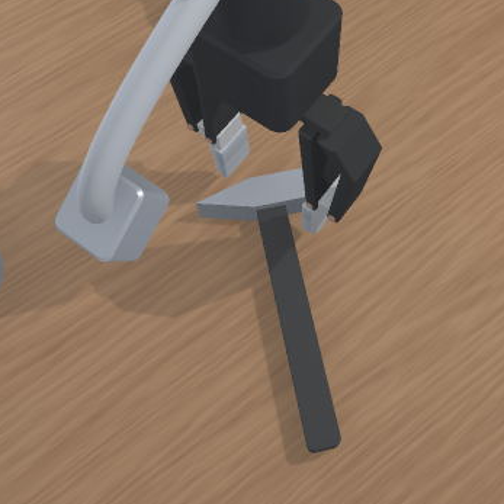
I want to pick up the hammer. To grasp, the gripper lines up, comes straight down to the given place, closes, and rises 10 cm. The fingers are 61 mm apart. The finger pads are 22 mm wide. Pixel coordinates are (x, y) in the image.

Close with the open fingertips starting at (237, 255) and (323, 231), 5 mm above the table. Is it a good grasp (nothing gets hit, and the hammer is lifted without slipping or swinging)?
Yes
